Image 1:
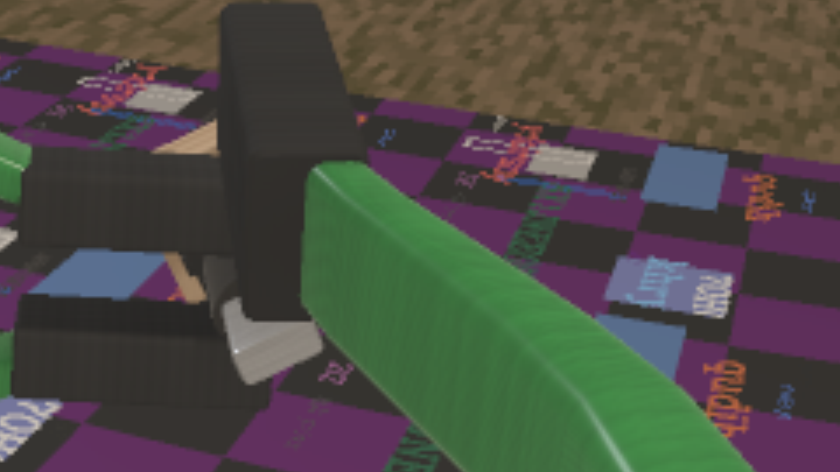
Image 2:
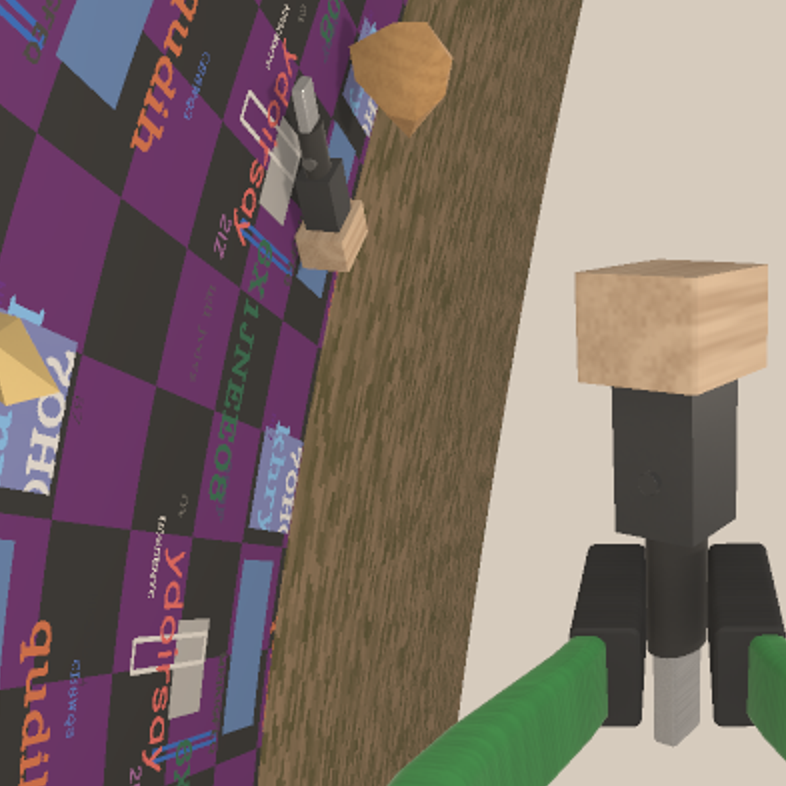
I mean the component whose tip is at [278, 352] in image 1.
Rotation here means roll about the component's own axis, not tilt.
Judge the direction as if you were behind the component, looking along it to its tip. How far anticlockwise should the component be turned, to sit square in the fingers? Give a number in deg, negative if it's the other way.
+30
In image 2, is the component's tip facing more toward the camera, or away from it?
Away
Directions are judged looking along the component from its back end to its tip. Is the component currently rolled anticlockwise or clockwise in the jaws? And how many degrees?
Clockwise, 30°
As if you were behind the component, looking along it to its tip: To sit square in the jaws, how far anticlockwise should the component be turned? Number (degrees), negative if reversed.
+30
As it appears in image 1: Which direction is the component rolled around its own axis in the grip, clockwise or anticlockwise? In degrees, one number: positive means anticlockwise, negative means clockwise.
+30
